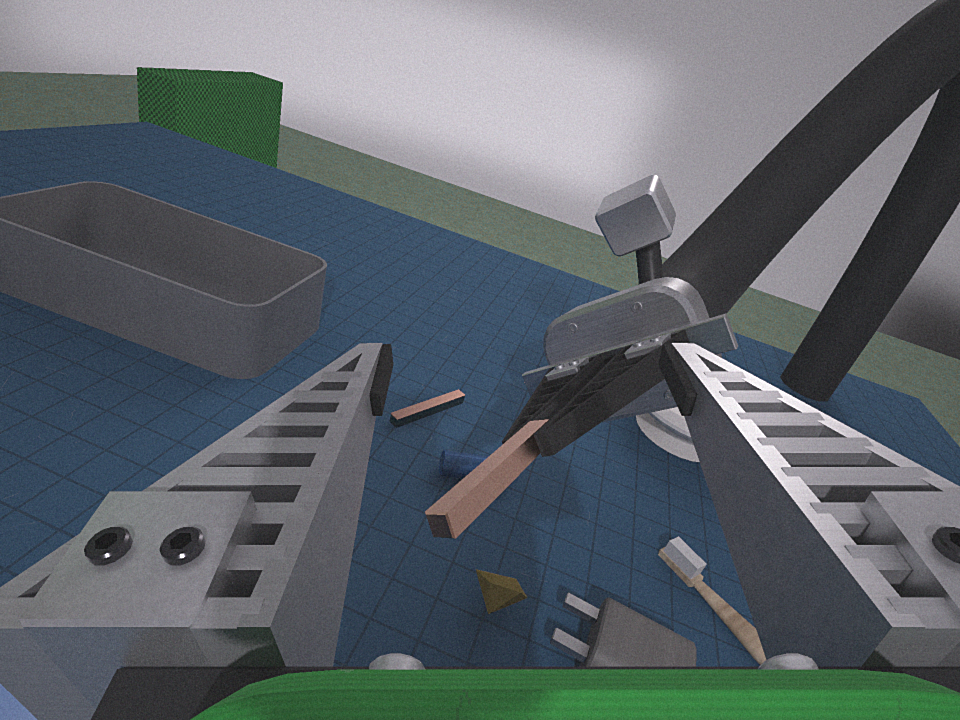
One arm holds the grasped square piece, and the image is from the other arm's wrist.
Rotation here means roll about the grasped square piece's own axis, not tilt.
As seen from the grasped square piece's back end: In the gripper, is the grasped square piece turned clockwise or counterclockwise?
counterclockwise

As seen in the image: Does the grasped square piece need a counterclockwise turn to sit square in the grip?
yes
